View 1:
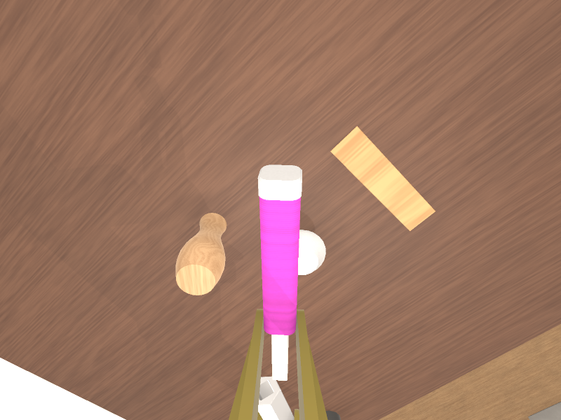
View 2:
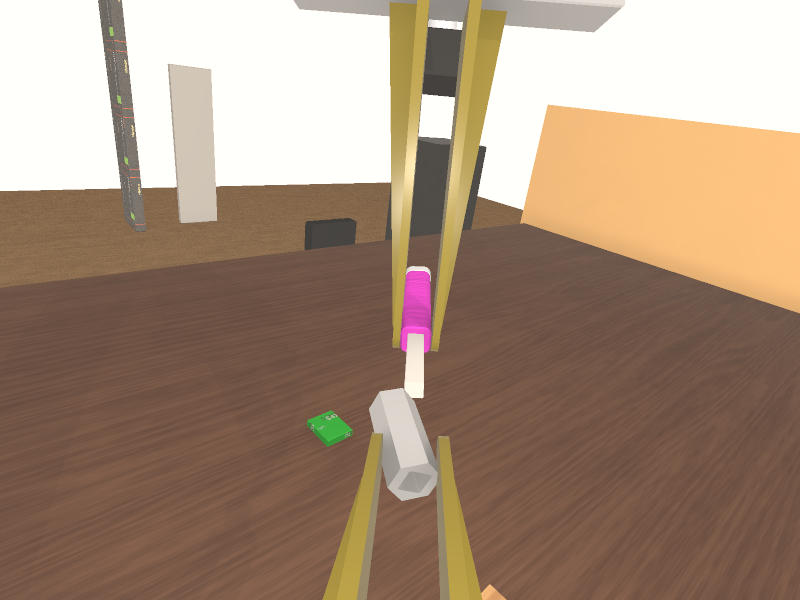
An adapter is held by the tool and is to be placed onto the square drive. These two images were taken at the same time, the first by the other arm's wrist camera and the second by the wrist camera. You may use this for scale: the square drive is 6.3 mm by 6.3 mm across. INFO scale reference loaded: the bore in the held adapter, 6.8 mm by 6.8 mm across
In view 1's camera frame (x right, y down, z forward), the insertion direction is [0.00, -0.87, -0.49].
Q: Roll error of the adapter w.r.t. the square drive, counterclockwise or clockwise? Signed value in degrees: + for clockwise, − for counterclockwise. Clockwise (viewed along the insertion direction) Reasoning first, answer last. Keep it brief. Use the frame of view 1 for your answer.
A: Across its leading end, its midline runs from (251, 397) to (277, 382)
Matched to the square drive, that would run from (251, 391) to (278, 388)
So it's rolled about 27° clockwise
So: +27

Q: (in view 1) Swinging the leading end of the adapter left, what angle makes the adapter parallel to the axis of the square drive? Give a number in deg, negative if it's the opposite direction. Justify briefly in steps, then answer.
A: Leading end at (264, 390)
20 mm back along its center line: (277, 413)
If it were straight, that would be at (265, 415)
The difference has a component of 11.6 px right
At about 2.15 px/mm, that's 11.6 / 2.15 = 5.4 mm
Its back end leans asin(5.4 / 20) = 16° that way, so its leading end points left
So: -16
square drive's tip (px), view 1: (280, 373)
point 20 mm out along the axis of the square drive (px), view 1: (280, 400)
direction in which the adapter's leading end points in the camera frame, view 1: [-0.27, -0.82, -0.50]
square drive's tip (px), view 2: (413, 390)
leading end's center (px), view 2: (391, 404)
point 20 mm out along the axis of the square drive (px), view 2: (412, 433)
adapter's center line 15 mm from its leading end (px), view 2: (402, 440)
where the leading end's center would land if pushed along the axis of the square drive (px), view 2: (393, 384)
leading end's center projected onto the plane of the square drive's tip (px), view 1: (264, 376)
